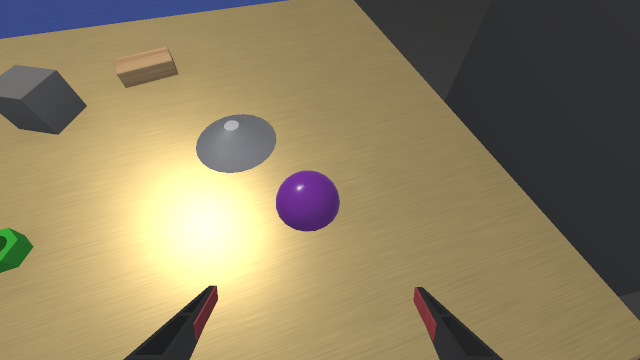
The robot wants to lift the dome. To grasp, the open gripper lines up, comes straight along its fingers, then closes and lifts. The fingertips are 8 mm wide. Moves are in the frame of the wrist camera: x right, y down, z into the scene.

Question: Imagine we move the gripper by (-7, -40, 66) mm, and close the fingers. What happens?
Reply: It slips out as the fingers close.
